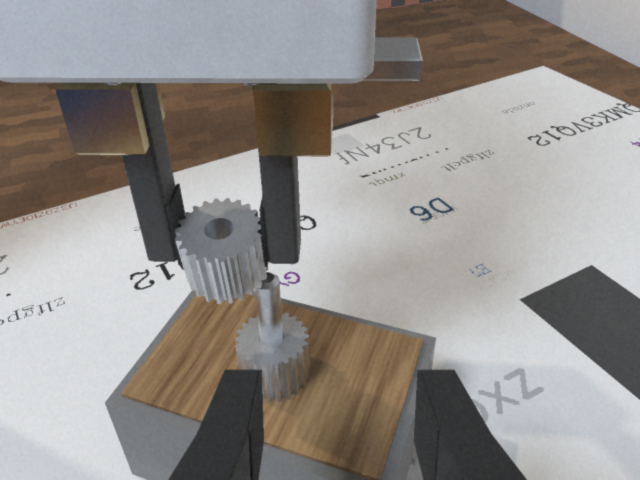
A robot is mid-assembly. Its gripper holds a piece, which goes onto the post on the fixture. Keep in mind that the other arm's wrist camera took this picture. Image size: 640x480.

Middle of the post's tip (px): (266, 277)
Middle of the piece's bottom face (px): (227, 270)
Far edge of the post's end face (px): (265, 272)
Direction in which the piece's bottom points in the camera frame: [0.02, 0.67, 0.75]
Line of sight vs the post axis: 48°
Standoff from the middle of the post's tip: 3.5 mm
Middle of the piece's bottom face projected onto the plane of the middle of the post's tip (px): (228, 278)
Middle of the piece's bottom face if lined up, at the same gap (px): (265, 270)

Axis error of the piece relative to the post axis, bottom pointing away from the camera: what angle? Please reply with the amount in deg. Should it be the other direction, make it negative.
10

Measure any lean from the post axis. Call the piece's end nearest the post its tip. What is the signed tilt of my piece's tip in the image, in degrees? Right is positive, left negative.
2°

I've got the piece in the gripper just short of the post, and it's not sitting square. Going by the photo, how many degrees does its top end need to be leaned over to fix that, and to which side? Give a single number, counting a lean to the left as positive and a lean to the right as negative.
-2°
